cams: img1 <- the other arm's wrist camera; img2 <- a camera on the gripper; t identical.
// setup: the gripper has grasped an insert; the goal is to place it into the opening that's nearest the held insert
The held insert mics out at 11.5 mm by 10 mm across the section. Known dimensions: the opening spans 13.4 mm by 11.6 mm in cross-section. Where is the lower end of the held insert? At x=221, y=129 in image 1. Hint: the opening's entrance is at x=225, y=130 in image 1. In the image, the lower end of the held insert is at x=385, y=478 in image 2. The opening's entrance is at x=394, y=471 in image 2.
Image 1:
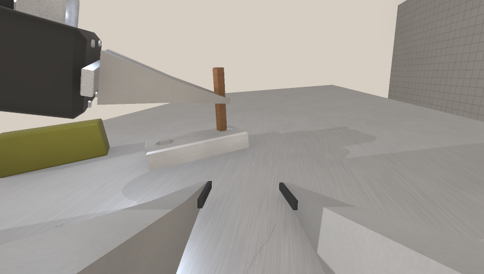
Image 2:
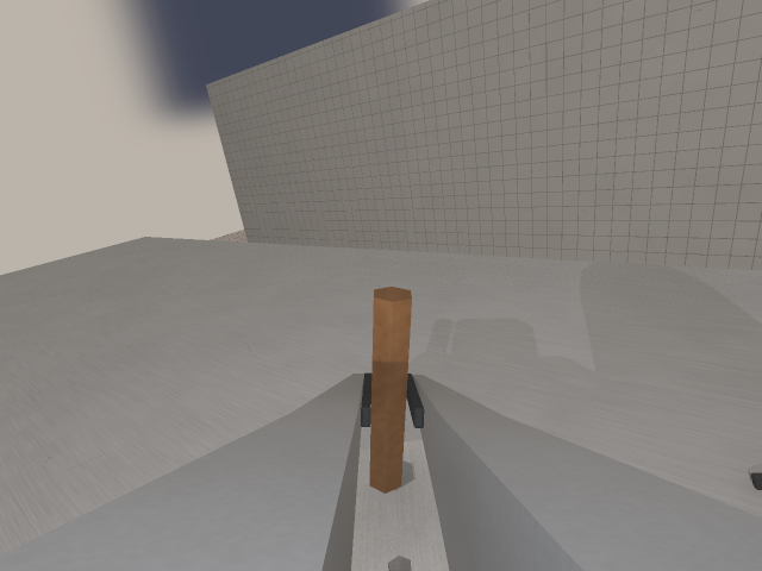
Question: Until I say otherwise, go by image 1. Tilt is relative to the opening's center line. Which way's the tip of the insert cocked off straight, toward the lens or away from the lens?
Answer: Away
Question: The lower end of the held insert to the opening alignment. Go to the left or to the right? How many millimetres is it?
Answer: Right, 4 mm
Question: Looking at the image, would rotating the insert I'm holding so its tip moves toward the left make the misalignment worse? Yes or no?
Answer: Yes
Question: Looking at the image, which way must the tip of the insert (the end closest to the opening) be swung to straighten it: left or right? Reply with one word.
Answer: right
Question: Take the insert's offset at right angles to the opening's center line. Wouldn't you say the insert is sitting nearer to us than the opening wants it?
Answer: No
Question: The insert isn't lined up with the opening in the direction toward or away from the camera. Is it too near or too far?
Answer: Too far
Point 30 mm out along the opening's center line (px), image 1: x=222, y=102
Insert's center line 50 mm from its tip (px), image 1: x=219, y=82
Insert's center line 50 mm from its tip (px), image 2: x=390, y=338
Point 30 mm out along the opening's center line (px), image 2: x=381, y=395
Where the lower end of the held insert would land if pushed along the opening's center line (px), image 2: x=385, y=481
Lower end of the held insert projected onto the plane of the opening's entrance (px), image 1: x=221, y=130
